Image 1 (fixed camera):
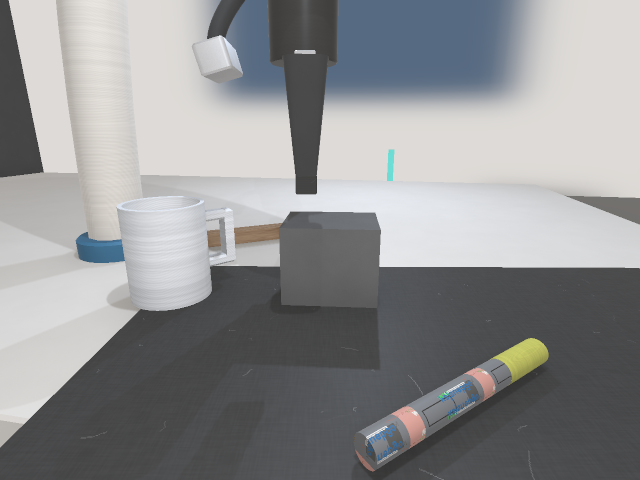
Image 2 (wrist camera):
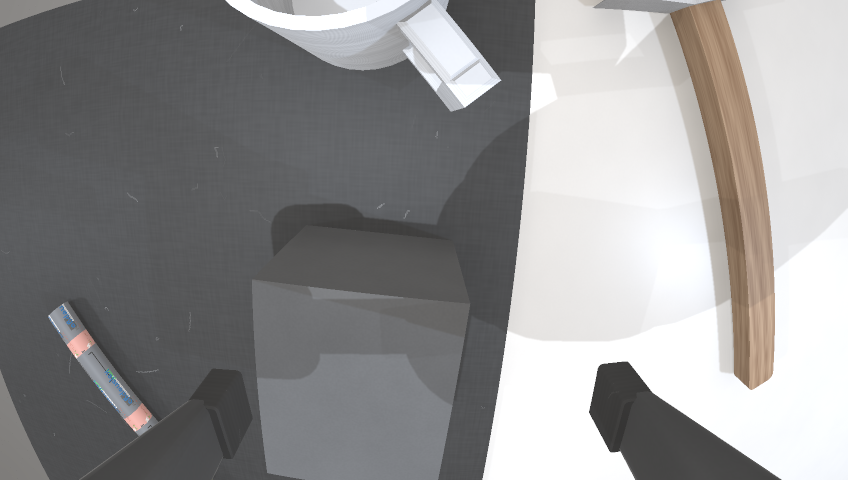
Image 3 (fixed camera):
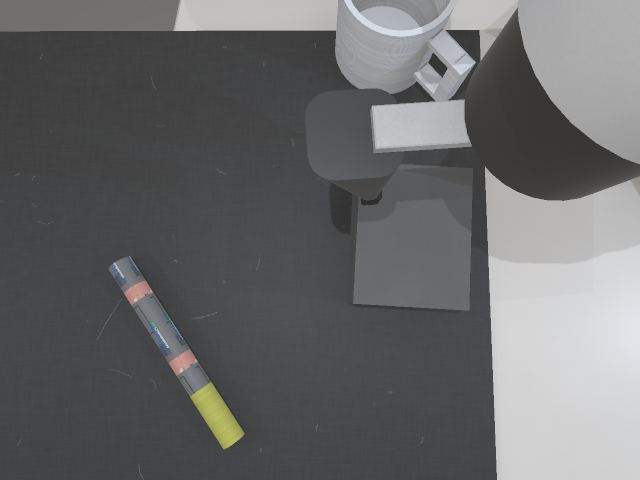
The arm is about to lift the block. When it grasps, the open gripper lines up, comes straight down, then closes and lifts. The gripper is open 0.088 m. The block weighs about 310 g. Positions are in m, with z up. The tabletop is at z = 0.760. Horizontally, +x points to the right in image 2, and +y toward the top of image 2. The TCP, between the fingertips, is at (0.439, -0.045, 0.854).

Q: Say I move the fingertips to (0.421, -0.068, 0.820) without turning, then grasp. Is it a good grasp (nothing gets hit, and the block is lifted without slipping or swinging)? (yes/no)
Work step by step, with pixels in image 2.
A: Open fingertips: (245, 389) and (496, 391)
Their height above the table: 0.060 m
Way in: clear.
The fingers overlap it by 0.008 m from their tips.
Width at the pads: 0.065 m
Once gripped, the pads press on it about 5° from head-on.
Weight: about 310 g
Center of mass: (363, 353), 0.001 m horizontally from the middle of where it's gripped
The pads can hold that.
Answer: yes

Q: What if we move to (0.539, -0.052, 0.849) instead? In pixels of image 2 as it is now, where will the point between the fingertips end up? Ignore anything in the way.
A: (735, 377)

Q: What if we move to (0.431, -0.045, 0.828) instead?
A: (393, 348)
